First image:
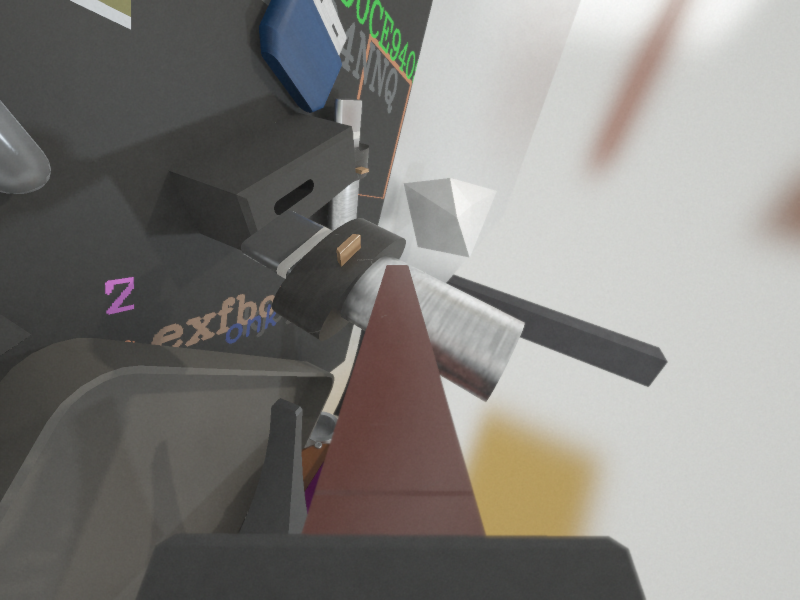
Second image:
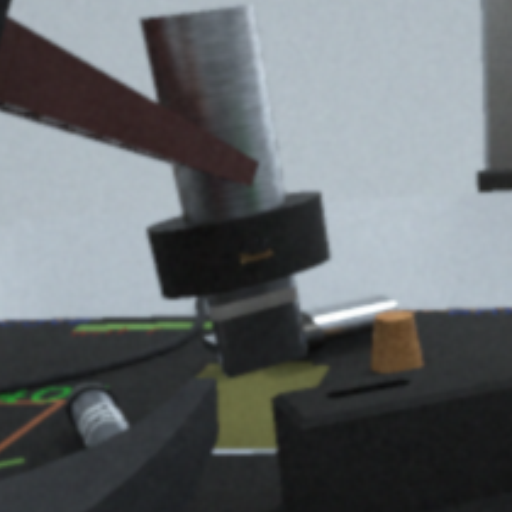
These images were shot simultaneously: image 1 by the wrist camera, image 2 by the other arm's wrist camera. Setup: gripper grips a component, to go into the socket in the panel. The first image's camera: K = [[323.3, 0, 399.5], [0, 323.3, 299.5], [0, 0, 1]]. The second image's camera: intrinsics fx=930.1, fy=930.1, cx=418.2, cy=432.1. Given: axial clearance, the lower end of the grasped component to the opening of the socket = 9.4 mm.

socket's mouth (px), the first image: (295, 196)
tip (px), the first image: (267, 230)
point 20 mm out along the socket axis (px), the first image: (342, 212)
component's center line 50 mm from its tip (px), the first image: (411, 308)
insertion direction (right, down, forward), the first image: [-0.90, -0.36, 0.26]
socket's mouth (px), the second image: (368, 388)
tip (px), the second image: (266, 364)
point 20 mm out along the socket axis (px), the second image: (362, 308)
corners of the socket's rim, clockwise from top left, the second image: (322, 393), (404, 378), (413, 384), (329, 399)
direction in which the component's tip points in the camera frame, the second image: [0.10, 0.88, 0.45]
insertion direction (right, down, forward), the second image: [0.05, 0.93, 0.36]
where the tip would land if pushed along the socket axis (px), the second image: (270, 402)
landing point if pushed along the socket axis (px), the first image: (243, 221)
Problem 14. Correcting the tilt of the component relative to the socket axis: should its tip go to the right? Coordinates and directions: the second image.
no
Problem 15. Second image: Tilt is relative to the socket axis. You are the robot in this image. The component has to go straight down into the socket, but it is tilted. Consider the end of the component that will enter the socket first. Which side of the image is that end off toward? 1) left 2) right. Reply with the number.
2
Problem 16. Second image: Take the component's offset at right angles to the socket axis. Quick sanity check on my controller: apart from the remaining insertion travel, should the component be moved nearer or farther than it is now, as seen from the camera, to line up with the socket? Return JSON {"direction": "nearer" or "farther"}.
{"direction": "farther"}
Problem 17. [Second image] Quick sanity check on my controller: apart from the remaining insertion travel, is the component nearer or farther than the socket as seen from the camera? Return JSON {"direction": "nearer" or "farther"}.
{"direction": "nearer"}
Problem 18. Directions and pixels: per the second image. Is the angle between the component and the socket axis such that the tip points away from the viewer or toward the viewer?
away
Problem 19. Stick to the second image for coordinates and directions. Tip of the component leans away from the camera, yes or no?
Yes
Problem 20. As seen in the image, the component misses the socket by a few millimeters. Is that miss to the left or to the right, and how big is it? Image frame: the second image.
To the left, 24 mm
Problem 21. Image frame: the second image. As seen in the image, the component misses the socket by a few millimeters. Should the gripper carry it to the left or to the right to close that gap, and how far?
To the right, 24 mm
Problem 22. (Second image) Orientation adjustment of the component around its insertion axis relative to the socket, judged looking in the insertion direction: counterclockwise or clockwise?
clockwise
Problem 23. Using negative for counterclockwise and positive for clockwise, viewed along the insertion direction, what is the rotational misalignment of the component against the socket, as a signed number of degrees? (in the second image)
-5°
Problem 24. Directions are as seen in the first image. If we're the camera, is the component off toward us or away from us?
toward us
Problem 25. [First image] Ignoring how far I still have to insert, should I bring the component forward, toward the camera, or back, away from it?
I should bring it back.
